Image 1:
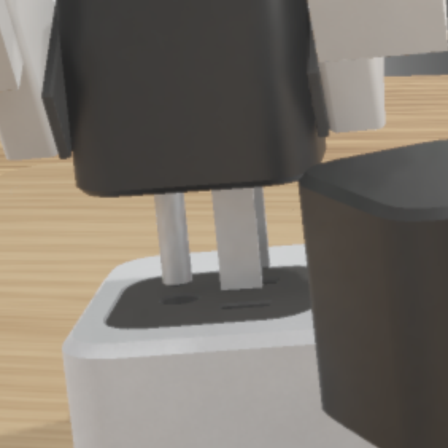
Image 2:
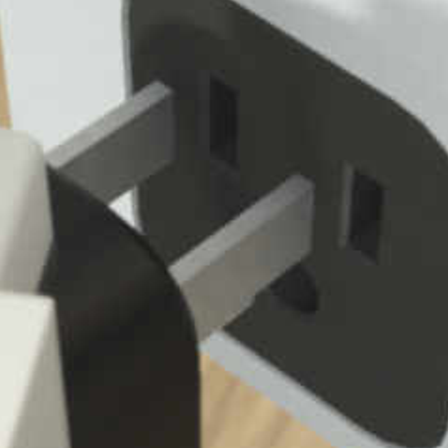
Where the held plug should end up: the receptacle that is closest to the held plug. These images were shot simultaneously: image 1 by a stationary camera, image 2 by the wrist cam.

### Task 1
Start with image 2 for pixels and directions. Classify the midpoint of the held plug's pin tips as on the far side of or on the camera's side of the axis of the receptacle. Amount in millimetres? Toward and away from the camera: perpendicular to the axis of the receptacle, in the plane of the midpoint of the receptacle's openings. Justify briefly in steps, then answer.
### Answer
Image 2: tip at [236, 217], receptacle at [287, 224]
Image 1: tip at [214, 281], receptacle at [216, 295]
Let g be the gap along the axis, d the offset away from image 2's camera, and s the offset downward in image 2
s ≈ -2.5 mm
In image 2 it looks 2.5 mm out along the axis: 0.85 g + 0.53 d + 0.01 s = 2.5
In image 1 it looks -0.1 mm across the axis (right is positive): -0.75 d - 0.66 s = -0.1
Solving: g = 1.5 mm, d = 2.3 mm
=> 2.3 mm to the far side
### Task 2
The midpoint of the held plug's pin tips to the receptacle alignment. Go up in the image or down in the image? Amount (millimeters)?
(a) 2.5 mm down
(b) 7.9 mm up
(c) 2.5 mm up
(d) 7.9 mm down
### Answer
a
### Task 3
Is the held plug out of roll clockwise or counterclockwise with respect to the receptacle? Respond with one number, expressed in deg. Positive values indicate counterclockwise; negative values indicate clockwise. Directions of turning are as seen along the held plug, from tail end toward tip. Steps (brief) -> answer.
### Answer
Across its tip, its midline runs from [163, 167] to [312, 269]
Matched to the receptacle, that would run from [163, 167] to [312, 269]
So it's rolled about 0°
=> 0
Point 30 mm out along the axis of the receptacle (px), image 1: [195, 107]
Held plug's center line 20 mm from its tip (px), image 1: [202, 157]
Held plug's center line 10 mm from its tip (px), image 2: [133, 293]
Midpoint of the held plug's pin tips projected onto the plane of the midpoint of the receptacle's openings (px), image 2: [250, 206]
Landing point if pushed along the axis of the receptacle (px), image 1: [215, 290]
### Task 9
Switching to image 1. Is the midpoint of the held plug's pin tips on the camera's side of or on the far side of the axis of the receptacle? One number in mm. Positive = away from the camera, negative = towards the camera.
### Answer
3.4
